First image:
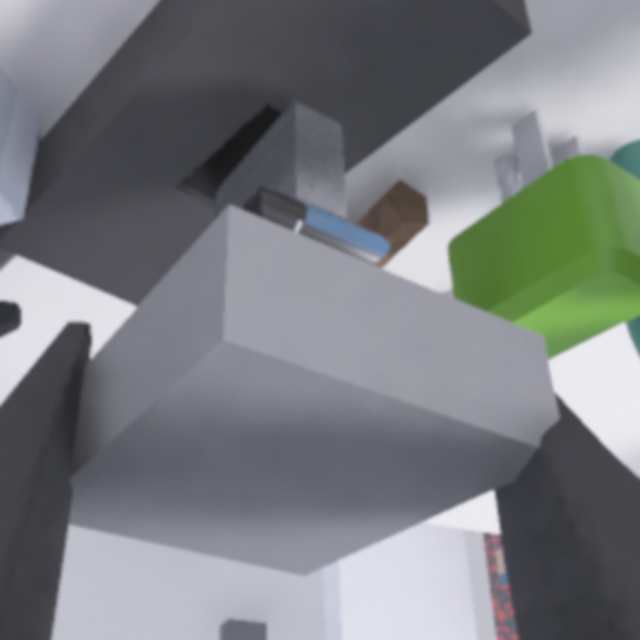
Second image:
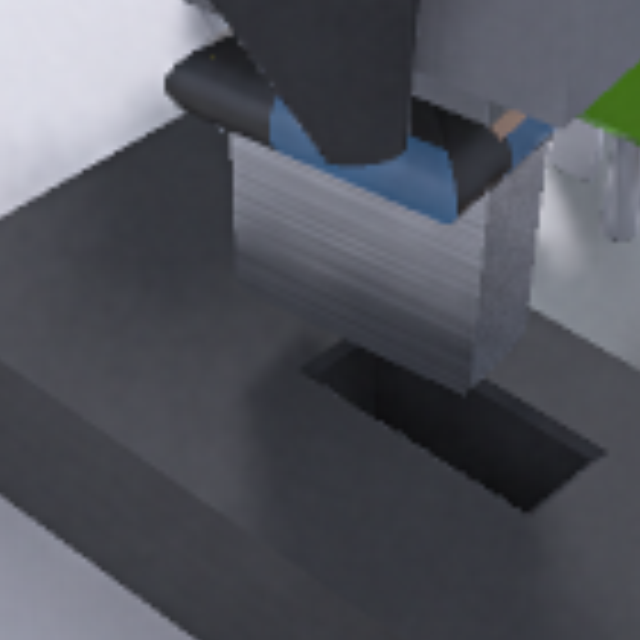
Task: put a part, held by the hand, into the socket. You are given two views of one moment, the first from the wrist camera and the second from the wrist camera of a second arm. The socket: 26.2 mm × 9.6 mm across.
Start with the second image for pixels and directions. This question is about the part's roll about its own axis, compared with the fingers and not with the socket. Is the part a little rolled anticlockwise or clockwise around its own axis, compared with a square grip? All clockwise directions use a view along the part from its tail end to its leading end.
Clockwise
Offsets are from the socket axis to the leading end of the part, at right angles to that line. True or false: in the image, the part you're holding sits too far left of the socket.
True
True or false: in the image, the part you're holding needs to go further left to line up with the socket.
False
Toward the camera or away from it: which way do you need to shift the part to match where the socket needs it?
Toward
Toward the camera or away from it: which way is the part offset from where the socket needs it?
Away
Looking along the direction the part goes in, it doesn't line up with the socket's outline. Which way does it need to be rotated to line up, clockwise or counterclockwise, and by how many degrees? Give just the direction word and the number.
clockwise 7
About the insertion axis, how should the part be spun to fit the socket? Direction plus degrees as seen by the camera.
CW 7°
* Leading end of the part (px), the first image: (276, 156)
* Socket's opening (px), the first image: (242, 161)
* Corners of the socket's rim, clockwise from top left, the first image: (181, 187), (268, 108), (309, 134), (220, 207)
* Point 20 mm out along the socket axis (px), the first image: (240, 246)
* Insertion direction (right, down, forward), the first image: [0.02, -0.84, 0.54]
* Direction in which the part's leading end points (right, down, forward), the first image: [0.02, -0.84, 0.55]
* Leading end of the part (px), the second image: (378, 316)
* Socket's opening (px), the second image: (450, 410)
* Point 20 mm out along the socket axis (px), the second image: (469, 230)
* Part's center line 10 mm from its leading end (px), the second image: (382, 226)
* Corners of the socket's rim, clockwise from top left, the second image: (312, 369), (380, 323), (594, 452), (528, 506)
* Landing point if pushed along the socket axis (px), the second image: (375, 363)
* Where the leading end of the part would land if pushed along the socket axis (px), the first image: (276, 133)
